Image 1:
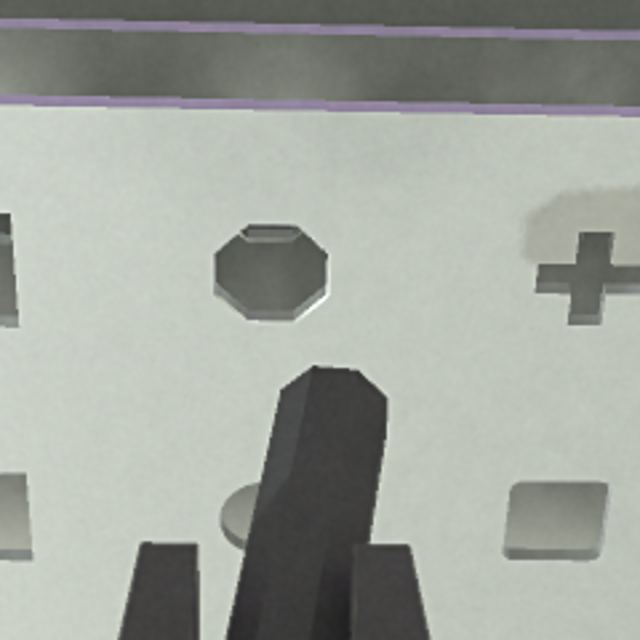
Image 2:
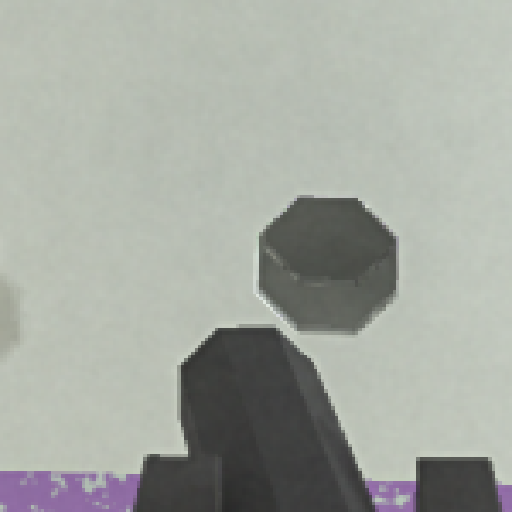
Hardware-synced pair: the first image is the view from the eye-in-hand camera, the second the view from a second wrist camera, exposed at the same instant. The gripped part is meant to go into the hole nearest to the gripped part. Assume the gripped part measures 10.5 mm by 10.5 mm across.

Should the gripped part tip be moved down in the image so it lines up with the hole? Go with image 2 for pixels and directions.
No
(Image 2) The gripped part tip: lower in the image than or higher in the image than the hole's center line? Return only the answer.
Lower
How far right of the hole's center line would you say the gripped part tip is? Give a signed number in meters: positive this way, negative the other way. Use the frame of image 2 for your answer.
-0.0057
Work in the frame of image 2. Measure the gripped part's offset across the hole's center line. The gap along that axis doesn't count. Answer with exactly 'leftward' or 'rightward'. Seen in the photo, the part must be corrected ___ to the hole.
rightward
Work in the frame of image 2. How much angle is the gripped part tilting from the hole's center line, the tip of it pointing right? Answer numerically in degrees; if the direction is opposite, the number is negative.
-8
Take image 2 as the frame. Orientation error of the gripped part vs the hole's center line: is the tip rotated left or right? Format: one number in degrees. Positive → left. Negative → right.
8
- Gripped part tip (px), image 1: (334, 412)
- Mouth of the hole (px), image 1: (271, 275)
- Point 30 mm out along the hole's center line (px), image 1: (275, 443)
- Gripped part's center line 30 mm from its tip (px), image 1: (296, 613)
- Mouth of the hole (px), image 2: (326, 266)
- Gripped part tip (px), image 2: (247, 391)
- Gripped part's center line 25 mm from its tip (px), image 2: (282, 497)
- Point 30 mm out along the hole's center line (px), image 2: (319, 362)
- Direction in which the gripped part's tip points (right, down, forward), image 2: [-0.15, -0.37, 0.92]
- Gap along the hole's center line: 0.0288 m
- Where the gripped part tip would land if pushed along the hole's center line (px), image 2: (262, 296)
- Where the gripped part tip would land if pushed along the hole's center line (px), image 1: (324, 252)
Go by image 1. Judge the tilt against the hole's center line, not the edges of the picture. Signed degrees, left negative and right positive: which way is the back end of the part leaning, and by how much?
-8°
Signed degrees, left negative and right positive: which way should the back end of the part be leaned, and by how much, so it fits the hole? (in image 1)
+8°
